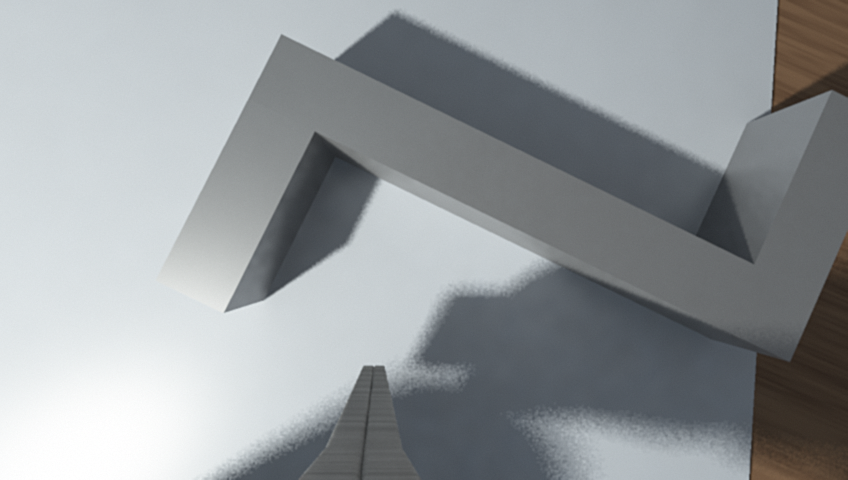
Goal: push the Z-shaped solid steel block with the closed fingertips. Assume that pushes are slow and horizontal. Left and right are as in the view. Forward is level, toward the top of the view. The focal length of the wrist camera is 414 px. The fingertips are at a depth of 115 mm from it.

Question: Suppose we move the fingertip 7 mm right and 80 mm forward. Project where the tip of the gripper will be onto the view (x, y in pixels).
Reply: [401, 88]

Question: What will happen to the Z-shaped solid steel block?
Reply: It slides, and turns clockwise by about 15° (seen from above).

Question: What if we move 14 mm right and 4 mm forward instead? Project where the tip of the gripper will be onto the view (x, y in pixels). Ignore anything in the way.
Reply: [426, 359]
